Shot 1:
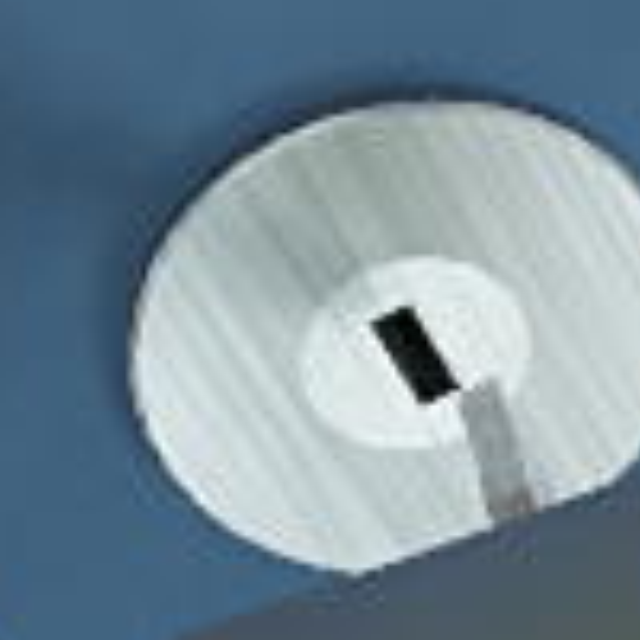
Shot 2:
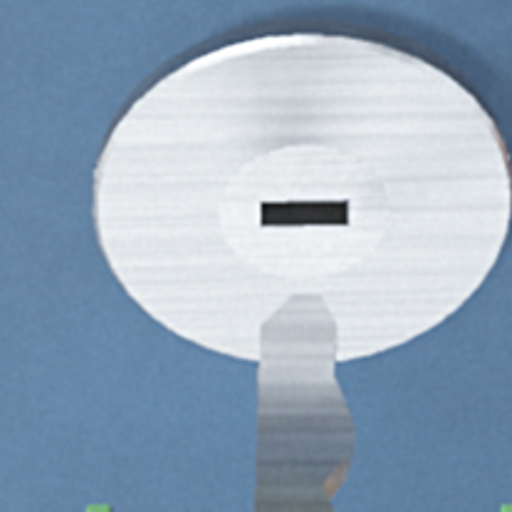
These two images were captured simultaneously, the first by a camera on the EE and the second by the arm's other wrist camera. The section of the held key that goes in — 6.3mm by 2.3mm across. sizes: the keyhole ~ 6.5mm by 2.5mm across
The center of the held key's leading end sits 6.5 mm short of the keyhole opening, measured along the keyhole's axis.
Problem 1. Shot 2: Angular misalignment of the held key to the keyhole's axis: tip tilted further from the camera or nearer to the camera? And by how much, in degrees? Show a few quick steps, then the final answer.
Tip at [306, 306]
10 mm back along its center line: [306, 413]
If it were straight, that would be at [311, 413]
The difference has a component of 0.2 px nearer to the camera
At about 10.96 px/mm, that's 0.2 / 10.96 = 0.0 mm
Its tail end leans asin(0.0 / 10) = 0° that way
=> 0°
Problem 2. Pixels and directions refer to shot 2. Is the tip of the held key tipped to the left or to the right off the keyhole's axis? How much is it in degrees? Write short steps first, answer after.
Tip at [306, 306]
10 mm back along its center line: [306, 413]
If it were straight, that would be at [311, 413]
The difference has a component of 5.0 px to the left
At about 15.3 px/mm, that's 5.0 / 15.3 = 0.3 mm
Its tail end leans asin(0.3 / 10) = 2° that way, so its tip points to the right
=> 2° right
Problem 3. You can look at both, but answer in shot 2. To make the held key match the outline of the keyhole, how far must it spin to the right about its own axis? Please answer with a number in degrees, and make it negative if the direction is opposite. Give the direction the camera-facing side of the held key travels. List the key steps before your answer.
Across its tip, its midline runs from [293, 306] to [320, 306]
Matched to the keyhole, that would run from [293, 306] to [320, 306]
So it's rolled about 0°
=> 0
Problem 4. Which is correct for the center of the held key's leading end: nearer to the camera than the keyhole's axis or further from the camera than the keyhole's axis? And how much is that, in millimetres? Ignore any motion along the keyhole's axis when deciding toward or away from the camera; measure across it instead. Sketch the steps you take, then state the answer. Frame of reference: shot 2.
Shot 2: tip at [306, 306], keyhole at [304, 213]
Shot 1: tip at [485, 396], keyhole at [415, 355]
Let g be the gap along the axis, d the offset away from shot 2's camera, and s the offset to the right in shot 2
s ≈ -0.2 mm
In shot 2 it looks 6.4 mm out along the axis: 0.65 g + 0.76 d = 6.4
In shot 1 it looks 2.8 mm across the axis (right is positive): 0.97 d - 0.26 s = 2.8
Solving: g = 6.5 mm, d = 2.8 mm
=> 2.8 mm further
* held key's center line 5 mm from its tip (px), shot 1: [504, 451]
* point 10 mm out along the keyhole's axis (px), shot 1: [445, 458]
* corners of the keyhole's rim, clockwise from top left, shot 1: [367, 322], [409, 301], [462, 388], [421, 408]
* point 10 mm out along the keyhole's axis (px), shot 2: [309, 310]
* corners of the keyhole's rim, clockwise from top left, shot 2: [259, 200], [350, 198], [349, 225], [259, 227]
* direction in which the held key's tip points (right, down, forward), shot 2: [0.00, -0.52, 0.86]
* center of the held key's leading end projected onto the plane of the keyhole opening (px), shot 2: [303, 243]
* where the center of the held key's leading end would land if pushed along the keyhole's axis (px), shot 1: [463, 332]
